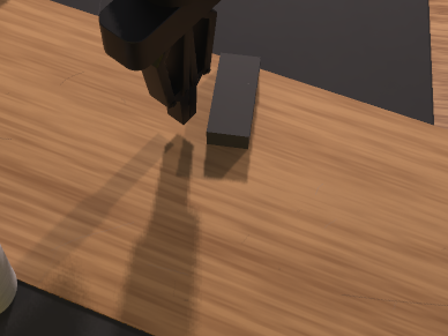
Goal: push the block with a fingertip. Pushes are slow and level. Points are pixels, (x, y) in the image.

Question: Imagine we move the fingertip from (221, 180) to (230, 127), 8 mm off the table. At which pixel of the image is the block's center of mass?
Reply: (234, 99)

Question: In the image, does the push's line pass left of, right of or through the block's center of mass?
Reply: Through it

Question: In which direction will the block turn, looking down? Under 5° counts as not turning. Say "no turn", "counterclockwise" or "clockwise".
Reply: no turn
